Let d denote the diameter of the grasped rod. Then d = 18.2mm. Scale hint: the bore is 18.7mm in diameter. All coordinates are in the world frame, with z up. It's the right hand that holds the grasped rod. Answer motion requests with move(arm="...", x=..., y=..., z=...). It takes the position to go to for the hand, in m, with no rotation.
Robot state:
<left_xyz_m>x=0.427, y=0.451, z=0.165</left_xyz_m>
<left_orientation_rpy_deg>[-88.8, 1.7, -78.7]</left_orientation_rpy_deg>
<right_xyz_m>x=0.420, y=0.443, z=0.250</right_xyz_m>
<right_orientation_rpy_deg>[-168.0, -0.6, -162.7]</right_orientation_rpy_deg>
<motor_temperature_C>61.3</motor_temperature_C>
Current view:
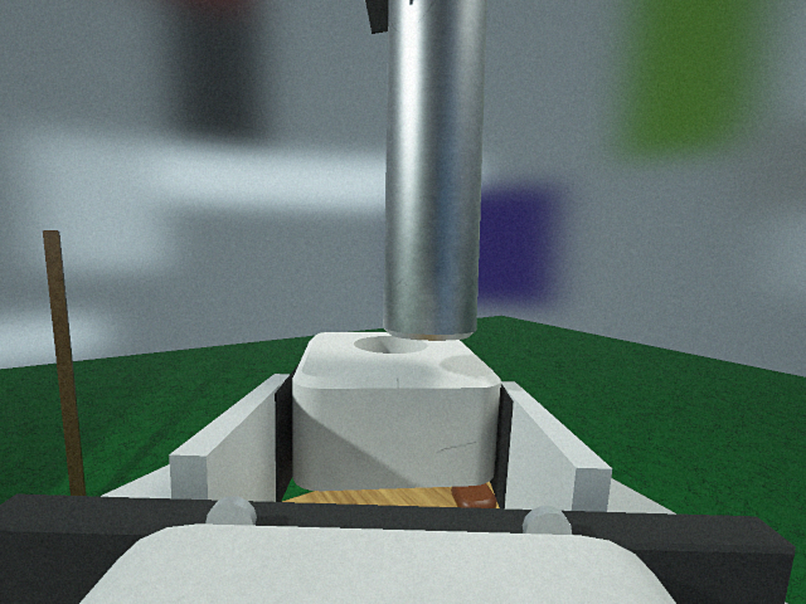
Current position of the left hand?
x=0.427, y=0.451, z=0.165
